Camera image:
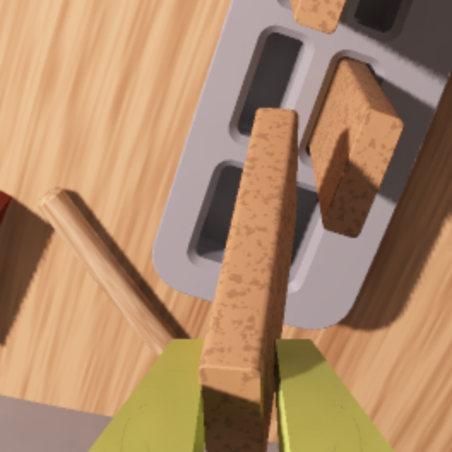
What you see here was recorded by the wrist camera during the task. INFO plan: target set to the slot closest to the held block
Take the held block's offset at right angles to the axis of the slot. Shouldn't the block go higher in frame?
Yes
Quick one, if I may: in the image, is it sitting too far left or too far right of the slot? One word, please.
right
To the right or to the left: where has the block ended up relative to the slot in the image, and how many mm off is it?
To the right, 1.1 mm
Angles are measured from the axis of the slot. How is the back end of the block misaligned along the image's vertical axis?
Tilted down
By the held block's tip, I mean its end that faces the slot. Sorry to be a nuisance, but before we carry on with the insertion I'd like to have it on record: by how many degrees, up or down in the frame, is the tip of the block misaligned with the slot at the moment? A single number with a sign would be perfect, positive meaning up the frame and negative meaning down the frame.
+15°
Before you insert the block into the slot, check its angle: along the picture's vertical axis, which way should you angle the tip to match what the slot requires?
Down
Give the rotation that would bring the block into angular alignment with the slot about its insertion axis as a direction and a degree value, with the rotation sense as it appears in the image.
clockwise 18 deg
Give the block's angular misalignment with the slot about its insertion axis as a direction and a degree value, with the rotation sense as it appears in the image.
anticlockwise 18 deg
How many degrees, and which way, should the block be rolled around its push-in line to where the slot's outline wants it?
18° clockwise.
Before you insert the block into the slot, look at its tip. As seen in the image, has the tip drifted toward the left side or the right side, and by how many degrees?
The right side, 6 degrees
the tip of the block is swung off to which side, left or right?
right
